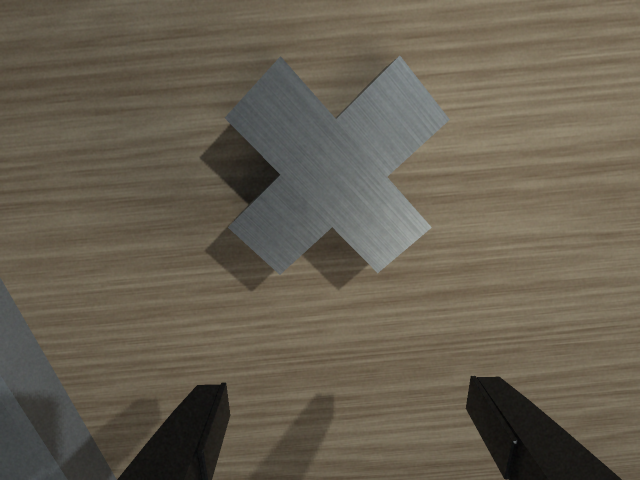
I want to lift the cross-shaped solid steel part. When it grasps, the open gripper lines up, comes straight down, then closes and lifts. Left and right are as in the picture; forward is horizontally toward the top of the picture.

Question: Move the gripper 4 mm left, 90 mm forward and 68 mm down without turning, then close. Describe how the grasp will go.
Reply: A finger hits the cross-shaped solid steel part on the way in.

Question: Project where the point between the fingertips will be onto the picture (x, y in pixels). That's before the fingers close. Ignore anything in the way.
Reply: [329, 107]

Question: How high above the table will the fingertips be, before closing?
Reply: 2 mm

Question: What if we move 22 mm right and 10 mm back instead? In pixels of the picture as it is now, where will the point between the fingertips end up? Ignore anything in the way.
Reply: [413, 417]

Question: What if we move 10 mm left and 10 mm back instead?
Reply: [318, 420]

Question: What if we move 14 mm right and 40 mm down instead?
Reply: [372, 325]

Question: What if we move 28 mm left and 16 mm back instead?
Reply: [263, 435]

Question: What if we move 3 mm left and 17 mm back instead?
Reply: [337, 436]

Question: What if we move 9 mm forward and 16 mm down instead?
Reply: [344, 341]
